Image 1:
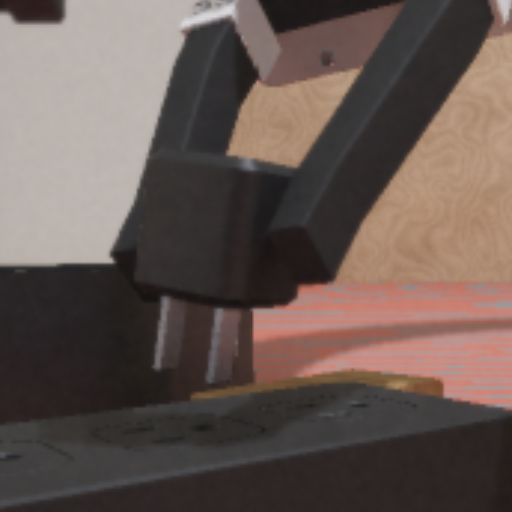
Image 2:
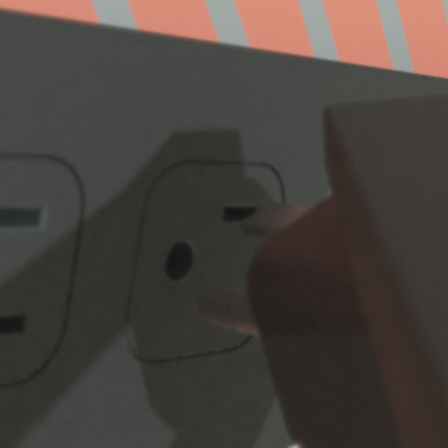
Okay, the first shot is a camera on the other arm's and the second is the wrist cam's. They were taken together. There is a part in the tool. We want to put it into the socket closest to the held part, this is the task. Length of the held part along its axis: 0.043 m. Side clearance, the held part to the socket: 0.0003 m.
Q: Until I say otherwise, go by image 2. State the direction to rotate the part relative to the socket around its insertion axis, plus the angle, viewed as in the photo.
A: clockwise, 26.6°
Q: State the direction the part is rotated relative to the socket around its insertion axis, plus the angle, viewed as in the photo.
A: counterclockwise, 26.6°
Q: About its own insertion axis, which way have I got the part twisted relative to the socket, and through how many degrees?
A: Counterclockwise, through 26.6 degrees.
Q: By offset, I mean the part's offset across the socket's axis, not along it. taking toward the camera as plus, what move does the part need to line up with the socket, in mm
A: -6 mm
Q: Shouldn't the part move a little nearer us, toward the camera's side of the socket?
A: No
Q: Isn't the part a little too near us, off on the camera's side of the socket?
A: Yes
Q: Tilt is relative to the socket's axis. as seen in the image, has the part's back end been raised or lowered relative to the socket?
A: it's been raised.
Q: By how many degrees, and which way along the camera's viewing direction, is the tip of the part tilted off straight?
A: 7.8° away from the camera
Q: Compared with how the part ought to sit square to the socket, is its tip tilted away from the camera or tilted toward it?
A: Away from the camera
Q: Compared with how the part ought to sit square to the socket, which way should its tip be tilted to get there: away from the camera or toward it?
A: Toward it
